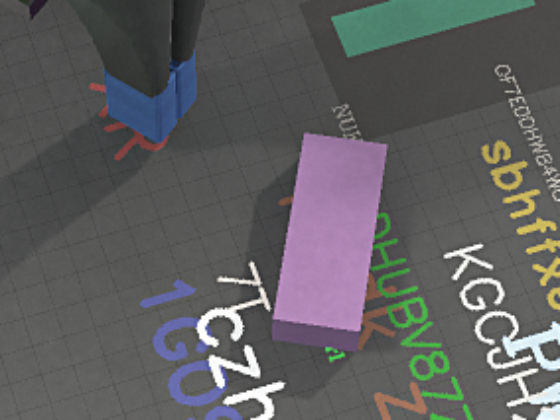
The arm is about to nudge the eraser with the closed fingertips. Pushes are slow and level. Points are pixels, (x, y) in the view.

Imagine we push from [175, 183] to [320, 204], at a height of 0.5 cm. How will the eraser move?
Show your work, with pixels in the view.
In the view, it goes mostly right.
The center of mass is at [330, 241].
The push's line passes above the center of mass.
Pushing right, above the center of mass, turns it clockwise.
Answer: It slides, and turns clockwise by about 30° (seen from above).
